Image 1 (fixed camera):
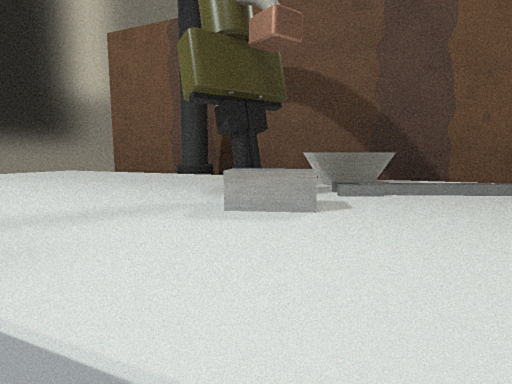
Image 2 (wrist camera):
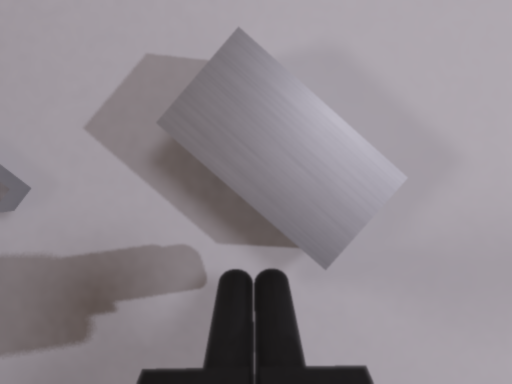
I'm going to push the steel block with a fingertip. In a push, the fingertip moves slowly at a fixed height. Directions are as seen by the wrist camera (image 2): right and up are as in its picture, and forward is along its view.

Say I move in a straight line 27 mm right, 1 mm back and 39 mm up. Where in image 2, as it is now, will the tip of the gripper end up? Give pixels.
[332, 179]

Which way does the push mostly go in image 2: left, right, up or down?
up

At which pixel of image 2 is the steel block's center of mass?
[278, 154]

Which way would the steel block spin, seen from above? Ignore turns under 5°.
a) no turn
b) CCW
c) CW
b

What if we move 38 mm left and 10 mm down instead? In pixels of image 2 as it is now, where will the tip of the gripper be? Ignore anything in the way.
[144, 319]

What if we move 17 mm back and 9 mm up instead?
[253, 278]

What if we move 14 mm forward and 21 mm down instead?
[253, 334]

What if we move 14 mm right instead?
[292, 291]

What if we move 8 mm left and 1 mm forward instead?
[230, 289]

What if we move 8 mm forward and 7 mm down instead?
[254, 303]
